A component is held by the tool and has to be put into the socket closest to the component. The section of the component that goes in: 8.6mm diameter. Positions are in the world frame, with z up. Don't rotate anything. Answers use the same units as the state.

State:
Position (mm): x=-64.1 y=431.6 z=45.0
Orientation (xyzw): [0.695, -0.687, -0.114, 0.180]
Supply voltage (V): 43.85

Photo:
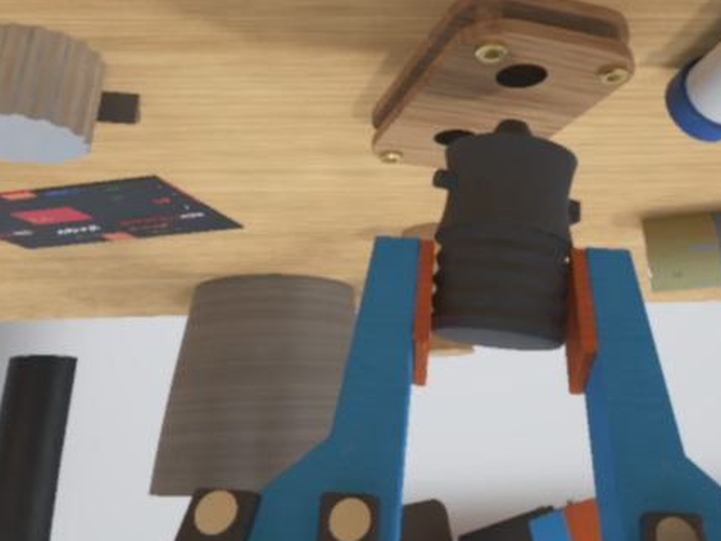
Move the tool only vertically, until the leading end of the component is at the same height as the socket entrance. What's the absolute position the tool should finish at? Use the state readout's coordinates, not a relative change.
x=-64.1 y=431.6 z=35.2

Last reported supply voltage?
43.85 V
